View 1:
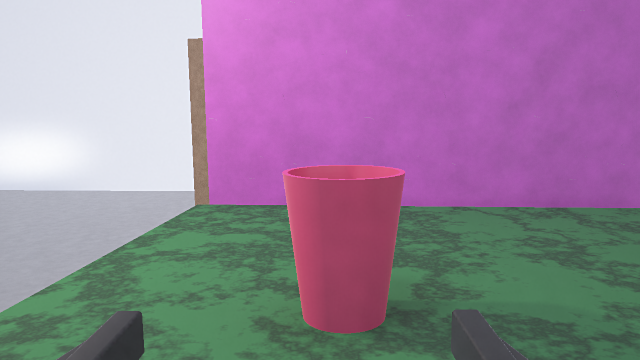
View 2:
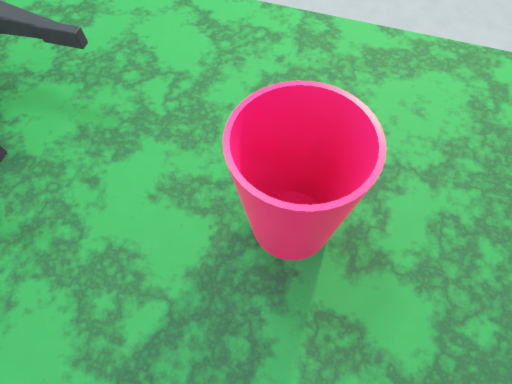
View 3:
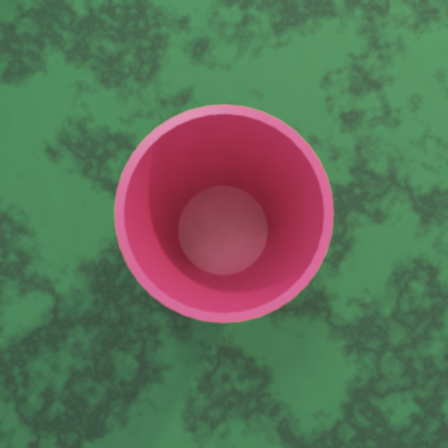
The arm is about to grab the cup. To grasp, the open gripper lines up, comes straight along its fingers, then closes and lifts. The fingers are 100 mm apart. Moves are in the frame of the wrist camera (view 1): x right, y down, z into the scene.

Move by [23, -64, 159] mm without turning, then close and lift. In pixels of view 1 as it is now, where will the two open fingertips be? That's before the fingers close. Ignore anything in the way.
[267, 158] and [421, 157]

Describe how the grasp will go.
The fingers miss it, and close on air.

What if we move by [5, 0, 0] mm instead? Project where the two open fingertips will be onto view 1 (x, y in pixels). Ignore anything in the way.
[158, 332] and [466, 331]

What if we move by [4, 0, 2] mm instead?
[159, 330] and [462, 329]

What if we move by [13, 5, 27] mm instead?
[204, 324] and [466, 323]

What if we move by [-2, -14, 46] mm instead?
[179, 265] and [417, 263]

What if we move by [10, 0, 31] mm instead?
[199, 307] and [455, 306]

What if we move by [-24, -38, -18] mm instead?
[38, 219] and [384, 217]
